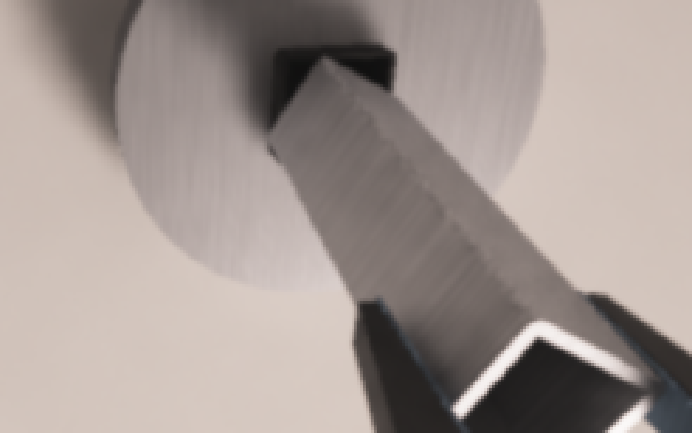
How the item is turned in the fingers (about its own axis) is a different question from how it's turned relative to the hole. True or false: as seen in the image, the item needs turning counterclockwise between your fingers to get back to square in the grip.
True
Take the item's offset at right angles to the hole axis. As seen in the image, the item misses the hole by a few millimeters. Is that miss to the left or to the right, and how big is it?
To the left, 2.6 mm
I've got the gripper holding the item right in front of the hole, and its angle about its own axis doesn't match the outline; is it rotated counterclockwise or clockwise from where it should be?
It's rotated 29.6° clockwise from where it should be.
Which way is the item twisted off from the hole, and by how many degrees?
Clockwise, 29.6°
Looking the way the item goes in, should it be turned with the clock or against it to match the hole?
Against it
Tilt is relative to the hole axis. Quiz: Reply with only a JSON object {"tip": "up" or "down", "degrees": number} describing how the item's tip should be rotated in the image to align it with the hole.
{"tip": "down", "degrees": 5.8}
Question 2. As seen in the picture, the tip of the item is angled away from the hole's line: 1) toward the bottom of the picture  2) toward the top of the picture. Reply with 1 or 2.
2
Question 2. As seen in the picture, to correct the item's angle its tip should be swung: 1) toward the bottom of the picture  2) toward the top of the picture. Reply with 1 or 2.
1
